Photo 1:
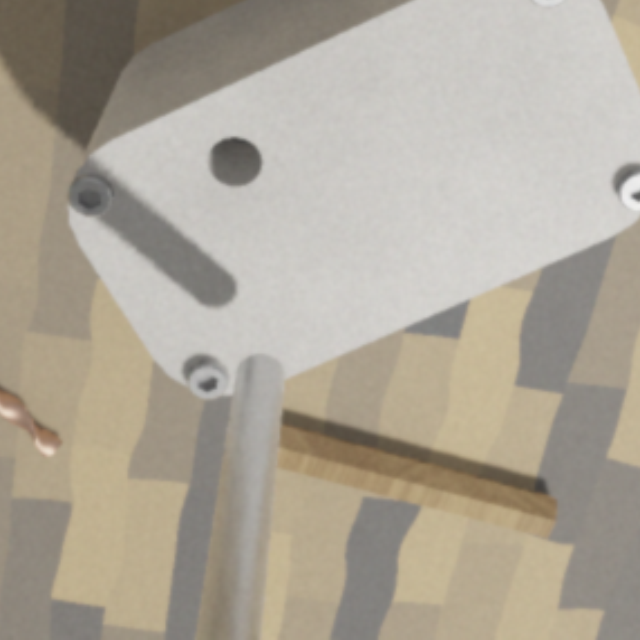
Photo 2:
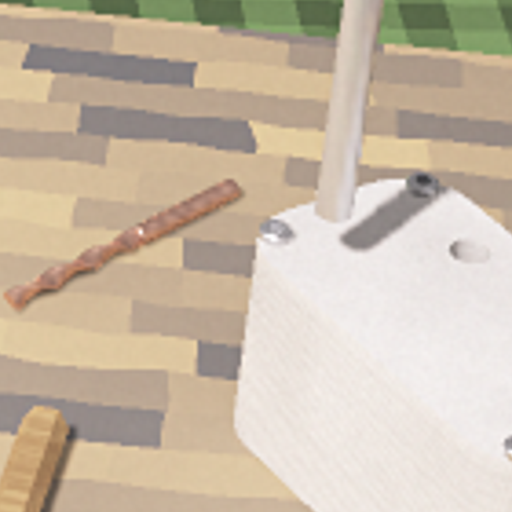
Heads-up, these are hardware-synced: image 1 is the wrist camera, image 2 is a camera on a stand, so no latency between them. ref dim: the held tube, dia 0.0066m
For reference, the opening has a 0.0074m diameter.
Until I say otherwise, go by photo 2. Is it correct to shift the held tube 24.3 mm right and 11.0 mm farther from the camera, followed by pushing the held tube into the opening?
Yes. It's already straight, so go ahead.
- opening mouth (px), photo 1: (235, 162)
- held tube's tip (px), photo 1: (260, 374)
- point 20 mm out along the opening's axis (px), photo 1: (222, 229)
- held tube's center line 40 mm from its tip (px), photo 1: (234, 586)
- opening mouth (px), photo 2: (469, 251)
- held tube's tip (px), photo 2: (333, 211)
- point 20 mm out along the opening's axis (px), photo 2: (486, 157)
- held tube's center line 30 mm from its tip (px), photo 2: (355, 63)
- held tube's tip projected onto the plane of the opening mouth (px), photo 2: (325, 264)
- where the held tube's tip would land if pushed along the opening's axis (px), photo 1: (264, 330)
